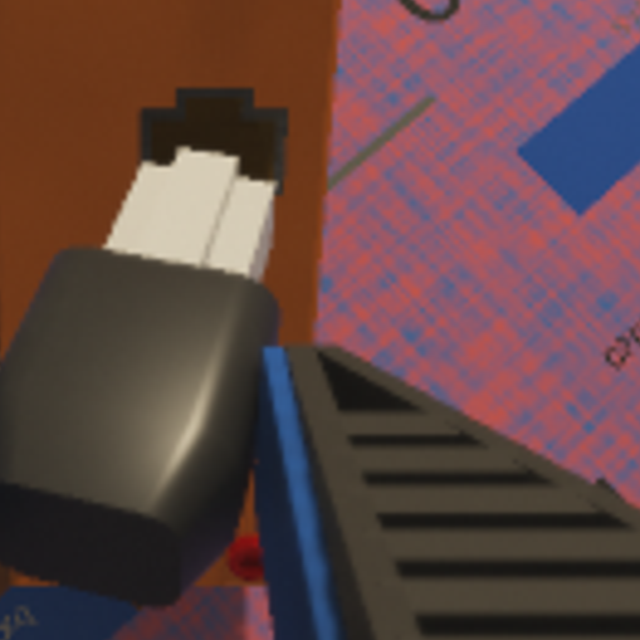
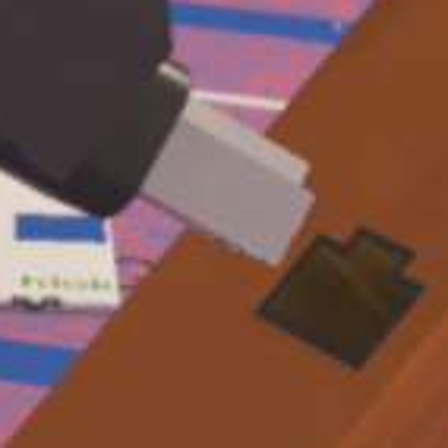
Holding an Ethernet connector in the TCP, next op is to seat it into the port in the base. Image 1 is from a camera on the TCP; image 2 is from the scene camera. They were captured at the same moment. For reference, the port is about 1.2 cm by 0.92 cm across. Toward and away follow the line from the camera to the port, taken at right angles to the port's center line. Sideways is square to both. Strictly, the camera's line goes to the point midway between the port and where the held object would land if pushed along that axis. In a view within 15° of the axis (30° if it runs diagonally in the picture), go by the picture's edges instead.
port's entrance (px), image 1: [212, 152]
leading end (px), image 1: [208, 200]
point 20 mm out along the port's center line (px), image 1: [230, 254]
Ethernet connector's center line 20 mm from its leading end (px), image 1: [147, 366]
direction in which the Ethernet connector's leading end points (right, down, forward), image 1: [0.28, -0.59, 0.75]
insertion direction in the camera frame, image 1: [0.00, -0.42, 0.91]
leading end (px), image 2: [266, 220]
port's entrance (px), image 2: [338, 300]
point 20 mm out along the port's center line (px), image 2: [215, 160]
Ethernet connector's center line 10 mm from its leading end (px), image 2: [169, 164]
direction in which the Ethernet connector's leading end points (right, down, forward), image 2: [0.81, 0.47, 0.34]
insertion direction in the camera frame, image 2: [0.56, 0.60, 0.57]
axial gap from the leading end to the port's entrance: 10.7 mm
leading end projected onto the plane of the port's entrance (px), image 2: [331, 294]
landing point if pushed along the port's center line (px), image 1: [201, 150]

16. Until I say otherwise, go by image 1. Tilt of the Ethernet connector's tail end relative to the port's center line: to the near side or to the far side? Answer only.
far side

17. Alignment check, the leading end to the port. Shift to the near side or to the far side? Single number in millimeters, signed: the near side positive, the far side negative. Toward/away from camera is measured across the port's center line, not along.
-0.4

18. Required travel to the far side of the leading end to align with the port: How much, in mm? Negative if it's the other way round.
0.4

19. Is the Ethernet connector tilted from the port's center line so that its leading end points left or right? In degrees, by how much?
right, 19 degrees

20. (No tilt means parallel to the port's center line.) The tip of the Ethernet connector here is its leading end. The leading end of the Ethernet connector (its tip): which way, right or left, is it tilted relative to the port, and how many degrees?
Right, 19°

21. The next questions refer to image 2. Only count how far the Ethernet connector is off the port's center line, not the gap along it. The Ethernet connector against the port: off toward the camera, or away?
away

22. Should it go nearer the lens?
Yes

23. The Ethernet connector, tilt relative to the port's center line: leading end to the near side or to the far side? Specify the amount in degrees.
near side, 13 degrees
